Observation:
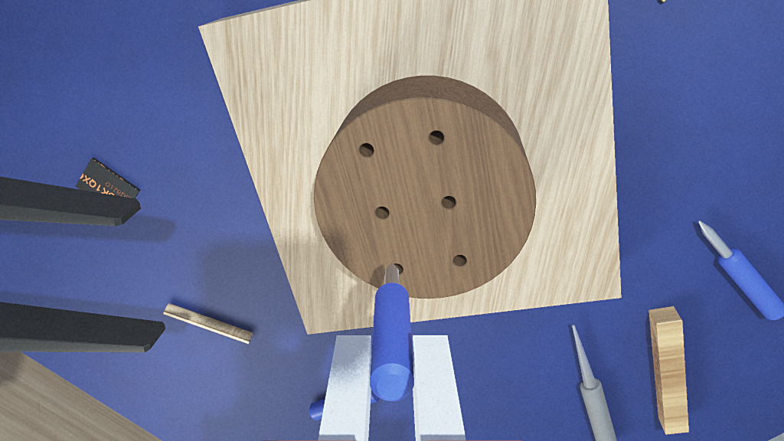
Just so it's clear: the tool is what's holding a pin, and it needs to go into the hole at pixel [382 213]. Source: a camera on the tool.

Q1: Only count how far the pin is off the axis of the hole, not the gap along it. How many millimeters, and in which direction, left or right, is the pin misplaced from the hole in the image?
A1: 8.6 mm, right
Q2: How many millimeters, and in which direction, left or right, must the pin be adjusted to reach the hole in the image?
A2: 8.6 mm, left
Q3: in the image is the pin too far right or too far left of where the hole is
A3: too far right
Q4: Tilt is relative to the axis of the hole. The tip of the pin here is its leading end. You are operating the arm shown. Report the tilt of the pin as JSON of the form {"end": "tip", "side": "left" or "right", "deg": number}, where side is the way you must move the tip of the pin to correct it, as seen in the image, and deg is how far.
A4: {"end": "tip", "side": "right", "deg": 4}
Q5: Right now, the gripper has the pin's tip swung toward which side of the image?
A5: Left
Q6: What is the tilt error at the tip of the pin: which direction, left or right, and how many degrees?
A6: Left, 4°
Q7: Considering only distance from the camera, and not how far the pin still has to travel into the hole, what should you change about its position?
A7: Move it closer to the camera
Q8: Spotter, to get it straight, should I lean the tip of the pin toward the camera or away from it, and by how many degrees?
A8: Toward the camera, 9°
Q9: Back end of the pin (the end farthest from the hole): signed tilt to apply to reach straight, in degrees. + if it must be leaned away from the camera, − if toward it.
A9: 9°
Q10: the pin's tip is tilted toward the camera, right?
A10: no
